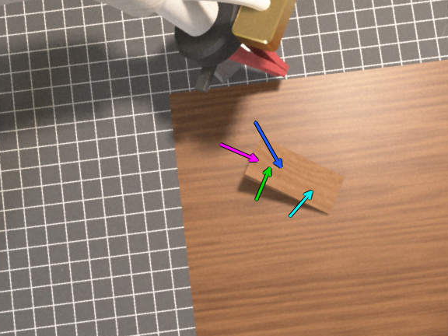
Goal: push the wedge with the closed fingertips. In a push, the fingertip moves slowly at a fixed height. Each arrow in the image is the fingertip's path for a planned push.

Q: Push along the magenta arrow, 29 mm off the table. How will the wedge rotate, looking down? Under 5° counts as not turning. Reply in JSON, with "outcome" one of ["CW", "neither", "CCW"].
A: {"outcome": "neither"}
